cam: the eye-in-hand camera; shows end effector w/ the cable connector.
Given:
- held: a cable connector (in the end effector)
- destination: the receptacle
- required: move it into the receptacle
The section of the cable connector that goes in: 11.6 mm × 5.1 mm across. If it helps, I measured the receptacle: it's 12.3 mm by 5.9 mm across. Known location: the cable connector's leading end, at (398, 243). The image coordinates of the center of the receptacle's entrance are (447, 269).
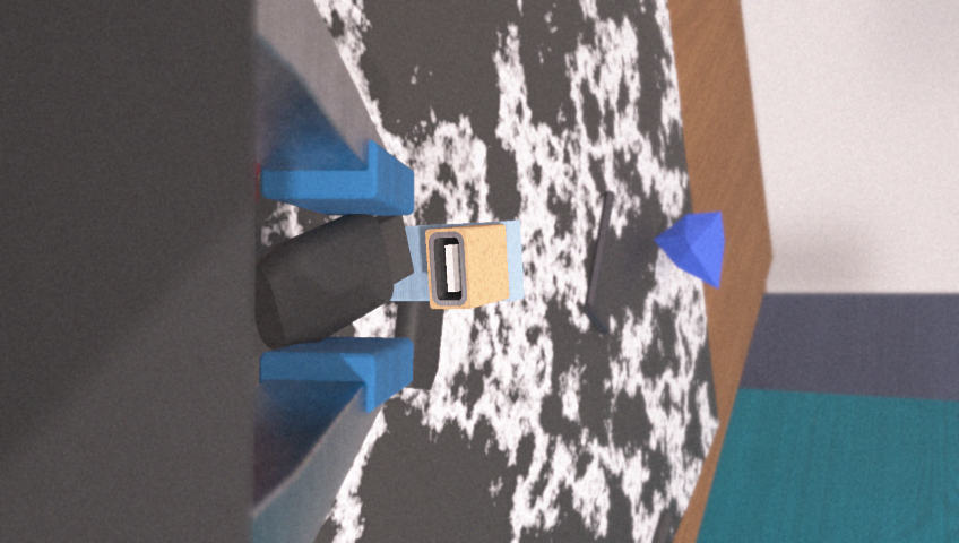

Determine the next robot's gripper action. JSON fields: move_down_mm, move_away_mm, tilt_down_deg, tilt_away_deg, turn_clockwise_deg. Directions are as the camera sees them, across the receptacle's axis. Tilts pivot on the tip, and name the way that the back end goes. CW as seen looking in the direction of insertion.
{"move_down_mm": 6.1, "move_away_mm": -1.5, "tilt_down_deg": -14, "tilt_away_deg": -7, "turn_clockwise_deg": -1}
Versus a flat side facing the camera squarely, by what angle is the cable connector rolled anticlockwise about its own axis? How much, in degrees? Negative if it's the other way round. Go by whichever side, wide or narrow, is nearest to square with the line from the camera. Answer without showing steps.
-20
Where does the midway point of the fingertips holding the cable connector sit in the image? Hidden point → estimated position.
(367, 276)
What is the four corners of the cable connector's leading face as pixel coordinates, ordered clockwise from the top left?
(381, 213), (402, 212), (415, 273), (394, 272)
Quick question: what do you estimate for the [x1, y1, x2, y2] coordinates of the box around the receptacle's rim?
[433, 237, 462, 300]
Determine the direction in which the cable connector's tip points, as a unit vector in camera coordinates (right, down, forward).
[0.55, -0.35, 0.76]
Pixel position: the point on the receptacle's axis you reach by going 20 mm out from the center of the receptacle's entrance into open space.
(387, 279)
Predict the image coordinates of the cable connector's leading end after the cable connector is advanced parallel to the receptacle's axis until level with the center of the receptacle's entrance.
(437, 238)
